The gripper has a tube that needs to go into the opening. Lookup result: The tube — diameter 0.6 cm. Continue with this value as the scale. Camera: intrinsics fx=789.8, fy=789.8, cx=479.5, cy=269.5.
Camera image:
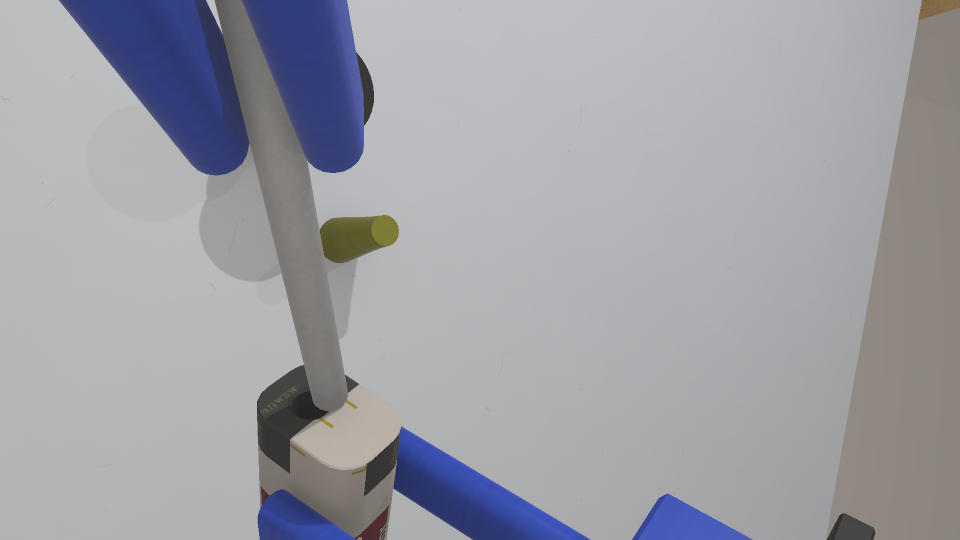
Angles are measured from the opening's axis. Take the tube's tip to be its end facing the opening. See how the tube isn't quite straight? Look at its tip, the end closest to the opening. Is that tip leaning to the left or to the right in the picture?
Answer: Right
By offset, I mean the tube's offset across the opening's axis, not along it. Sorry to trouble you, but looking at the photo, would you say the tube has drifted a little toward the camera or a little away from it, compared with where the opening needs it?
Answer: away
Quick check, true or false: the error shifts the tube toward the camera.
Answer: False
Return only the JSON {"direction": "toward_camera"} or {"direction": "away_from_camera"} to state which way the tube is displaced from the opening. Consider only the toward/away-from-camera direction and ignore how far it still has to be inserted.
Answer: {"direction": "away_from_camera"}
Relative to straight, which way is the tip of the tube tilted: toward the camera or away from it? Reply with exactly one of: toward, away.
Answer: away
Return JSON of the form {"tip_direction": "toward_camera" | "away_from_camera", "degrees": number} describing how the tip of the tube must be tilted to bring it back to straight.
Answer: {"tip_direction": "toward_camera", "degrees": 12.3}
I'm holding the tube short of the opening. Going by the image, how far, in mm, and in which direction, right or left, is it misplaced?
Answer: 3 mm, right
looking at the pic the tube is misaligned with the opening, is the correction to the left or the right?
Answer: to the left
